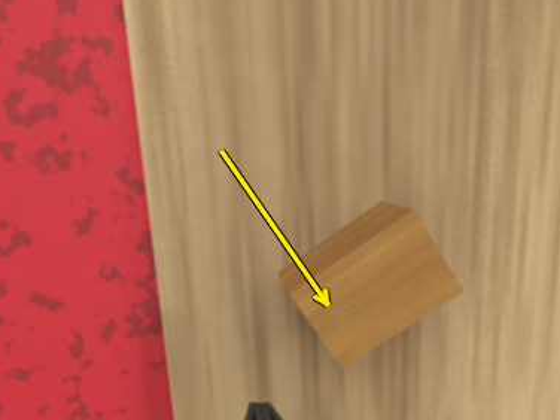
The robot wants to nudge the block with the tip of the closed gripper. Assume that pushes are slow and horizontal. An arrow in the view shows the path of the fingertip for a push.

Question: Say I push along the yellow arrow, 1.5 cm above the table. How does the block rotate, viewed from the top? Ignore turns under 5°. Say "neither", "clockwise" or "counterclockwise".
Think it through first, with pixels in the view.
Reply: The push goes from (221, 151) to (327, 303).
In the view, it goes mostly down.
The center of mass is at (362, 280). Projected to the push's height, it's at (365, 283).
The push's line passes left of the center of mass.
Pushing down, left of the center of mass, turns it counterclockwise.
Answer: counterclockwise
